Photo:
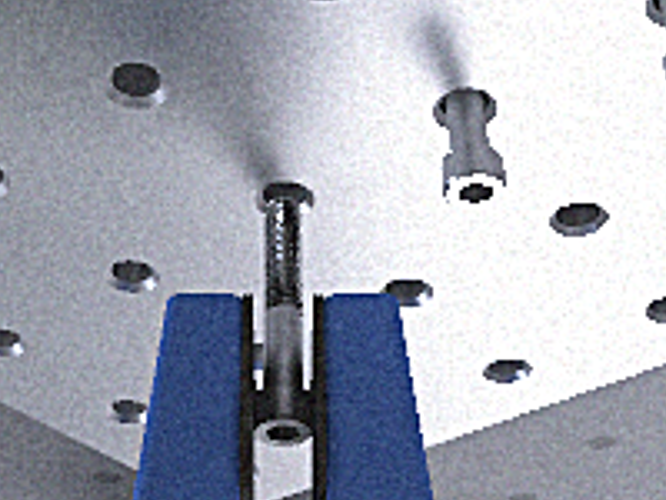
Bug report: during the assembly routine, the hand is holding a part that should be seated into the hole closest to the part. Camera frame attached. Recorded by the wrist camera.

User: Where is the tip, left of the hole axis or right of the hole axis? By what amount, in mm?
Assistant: left, 0.2 mm
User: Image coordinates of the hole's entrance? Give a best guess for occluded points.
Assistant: [284, 200]
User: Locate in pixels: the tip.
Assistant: [283, 207]
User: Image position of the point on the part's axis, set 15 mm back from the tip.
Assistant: [283, 324]
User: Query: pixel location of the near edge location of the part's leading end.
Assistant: [283, 196]
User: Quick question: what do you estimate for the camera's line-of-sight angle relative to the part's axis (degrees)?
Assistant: 52.1°
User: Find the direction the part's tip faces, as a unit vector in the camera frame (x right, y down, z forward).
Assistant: [0.00, -0.77, 0.64]
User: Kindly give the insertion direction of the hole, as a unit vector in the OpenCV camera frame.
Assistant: [0.00, -0.77, 0.64]
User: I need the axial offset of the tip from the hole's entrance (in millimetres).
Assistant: 1.1 mm
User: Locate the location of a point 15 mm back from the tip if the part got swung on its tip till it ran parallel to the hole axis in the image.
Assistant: [283, 324]
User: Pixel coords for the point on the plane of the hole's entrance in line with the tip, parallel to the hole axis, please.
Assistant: [283, 199]
